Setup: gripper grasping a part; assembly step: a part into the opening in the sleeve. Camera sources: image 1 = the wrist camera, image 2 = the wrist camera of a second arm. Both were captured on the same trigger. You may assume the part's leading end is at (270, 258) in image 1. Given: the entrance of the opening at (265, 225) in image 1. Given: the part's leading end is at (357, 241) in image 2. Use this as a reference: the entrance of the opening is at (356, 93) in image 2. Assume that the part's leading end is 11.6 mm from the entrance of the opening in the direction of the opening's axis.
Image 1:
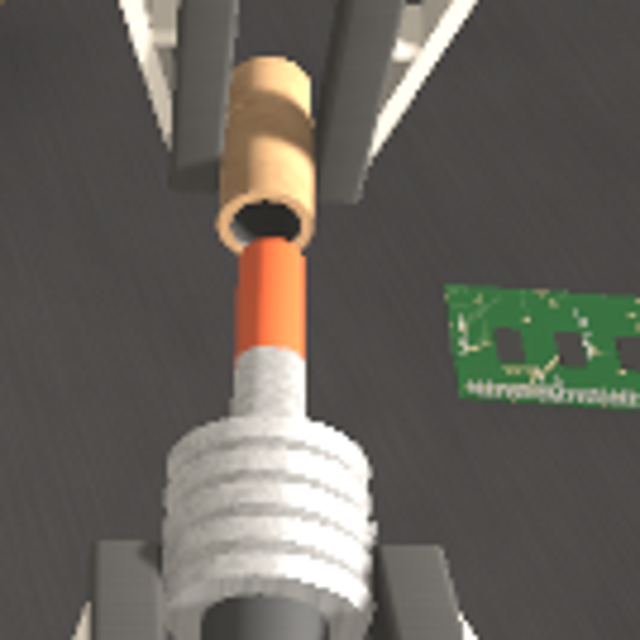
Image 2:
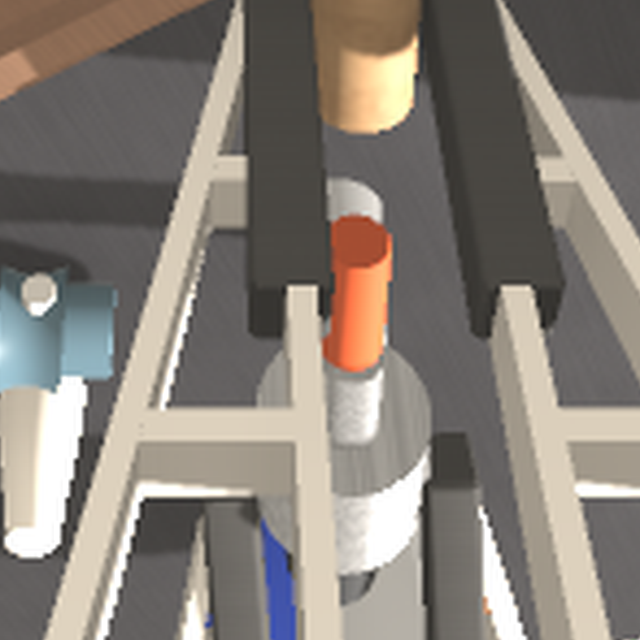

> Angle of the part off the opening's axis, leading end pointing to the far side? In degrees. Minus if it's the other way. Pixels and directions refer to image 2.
-4
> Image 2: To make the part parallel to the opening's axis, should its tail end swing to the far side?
no
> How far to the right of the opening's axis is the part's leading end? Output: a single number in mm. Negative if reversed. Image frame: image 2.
0.9
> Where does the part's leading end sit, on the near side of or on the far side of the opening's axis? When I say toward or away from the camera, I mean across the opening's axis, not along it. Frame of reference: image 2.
near side
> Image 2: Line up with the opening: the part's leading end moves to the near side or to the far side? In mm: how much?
6.5 mm to the far side
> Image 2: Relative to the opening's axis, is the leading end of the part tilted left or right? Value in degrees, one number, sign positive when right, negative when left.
1
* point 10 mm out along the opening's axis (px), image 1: (264, 292)
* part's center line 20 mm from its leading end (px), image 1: (267, 426)
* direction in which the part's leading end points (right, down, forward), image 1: [0.10, -0.75, 0.66]
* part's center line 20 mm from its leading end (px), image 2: (346, 378)
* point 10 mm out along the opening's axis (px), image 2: (351, 174)
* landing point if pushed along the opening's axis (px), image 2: (364, 144)
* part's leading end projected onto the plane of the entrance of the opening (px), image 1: (271, 180)
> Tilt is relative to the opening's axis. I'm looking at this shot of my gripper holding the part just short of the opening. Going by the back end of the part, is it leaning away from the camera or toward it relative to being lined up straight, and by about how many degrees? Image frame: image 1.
Away from the camera, 4°
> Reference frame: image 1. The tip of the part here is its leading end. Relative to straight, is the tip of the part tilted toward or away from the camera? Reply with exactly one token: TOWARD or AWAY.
TOWARD
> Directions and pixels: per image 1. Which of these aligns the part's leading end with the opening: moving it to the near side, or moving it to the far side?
far side
